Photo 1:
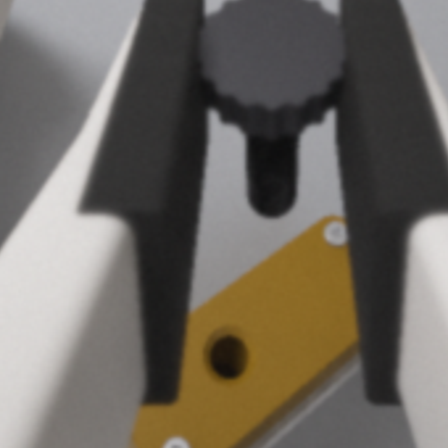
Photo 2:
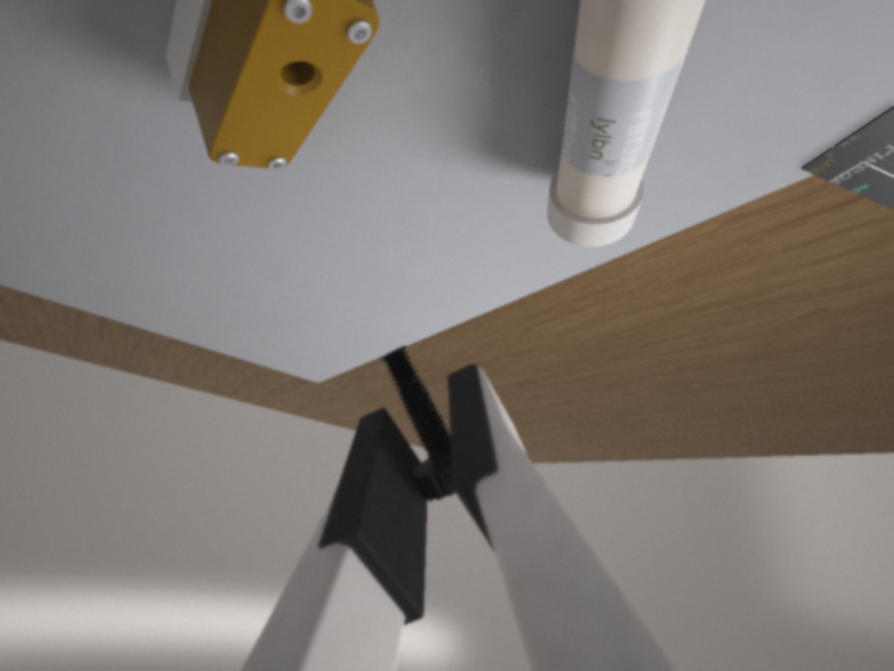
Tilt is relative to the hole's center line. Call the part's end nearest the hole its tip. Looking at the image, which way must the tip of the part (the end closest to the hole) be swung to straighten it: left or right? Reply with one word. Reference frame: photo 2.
right
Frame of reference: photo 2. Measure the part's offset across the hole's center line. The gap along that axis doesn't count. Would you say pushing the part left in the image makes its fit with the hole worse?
No
